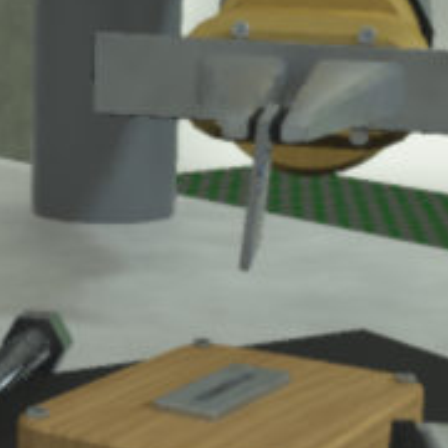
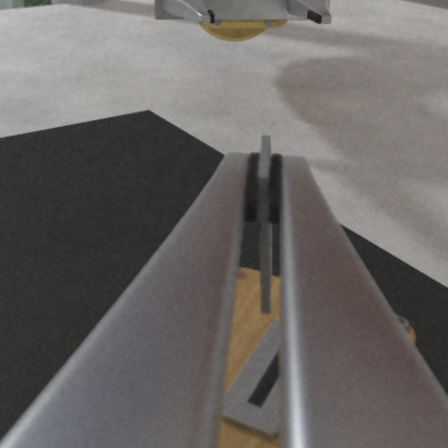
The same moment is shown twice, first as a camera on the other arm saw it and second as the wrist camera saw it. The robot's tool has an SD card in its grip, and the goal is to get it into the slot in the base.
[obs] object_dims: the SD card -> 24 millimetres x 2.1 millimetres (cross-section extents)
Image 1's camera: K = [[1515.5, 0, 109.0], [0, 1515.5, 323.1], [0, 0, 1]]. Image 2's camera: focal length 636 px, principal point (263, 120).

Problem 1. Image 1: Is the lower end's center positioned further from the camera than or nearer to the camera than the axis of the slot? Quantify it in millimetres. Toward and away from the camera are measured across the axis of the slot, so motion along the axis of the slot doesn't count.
3 mm further
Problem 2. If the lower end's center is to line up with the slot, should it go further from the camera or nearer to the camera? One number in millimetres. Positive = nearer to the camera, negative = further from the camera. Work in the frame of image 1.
3
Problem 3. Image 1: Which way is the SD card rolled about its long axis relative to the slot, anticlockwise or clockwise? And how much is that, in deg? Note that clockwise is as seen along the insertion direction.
22° anticlockwise
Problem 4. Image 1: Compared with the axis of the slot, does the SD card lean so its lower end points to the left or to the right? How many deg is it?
5° left
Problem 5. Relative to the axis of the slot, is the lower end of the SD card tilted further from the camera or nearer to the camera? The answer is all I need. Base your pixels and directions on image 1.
further
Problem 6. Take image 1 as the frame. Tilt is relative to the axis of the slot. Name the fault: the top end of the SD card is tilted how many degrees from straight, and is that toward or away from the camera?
3 degrees toward the camera
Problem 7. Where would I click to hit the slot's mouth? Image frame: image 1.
(224, 385)
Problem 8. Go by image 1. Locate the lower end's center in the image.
(249, 257)
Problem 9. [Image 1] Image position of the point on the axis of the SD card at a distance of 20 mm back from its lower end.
(261, 167)
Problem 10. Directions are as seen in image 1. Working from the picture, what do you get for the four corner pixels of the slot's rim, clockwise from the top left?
(188, 398), (244, 371), (259, 374), (203, 401)
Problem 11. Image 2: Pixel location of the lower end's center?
(267, 283)
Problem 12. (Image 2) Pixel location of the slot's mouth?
(274, 369)
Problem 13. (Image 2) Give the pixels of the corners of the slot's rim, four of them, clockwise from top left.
(286, 336), (299, 341), (261, 407), (246, 401)
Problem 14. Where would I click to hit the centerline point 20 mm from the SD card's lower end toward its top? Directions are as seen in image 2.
(265, 204)
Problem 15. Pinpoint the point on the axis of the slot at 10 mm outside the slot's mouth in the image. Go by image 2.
(277, 337)
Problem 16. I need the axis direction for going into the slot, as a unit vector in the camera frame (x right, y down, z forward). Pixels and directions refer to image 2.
[-0.07, 0.93, 0.35]
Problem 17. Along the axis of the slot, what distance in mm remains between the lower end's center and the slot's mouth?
28 mm
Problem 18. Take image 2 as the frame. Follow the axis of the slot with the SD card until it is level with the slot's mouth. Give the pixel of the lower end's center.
(258, 379)
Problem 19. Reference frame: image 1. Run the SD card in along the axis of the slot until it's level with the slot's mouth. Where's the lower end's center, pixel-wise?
(244, 382)
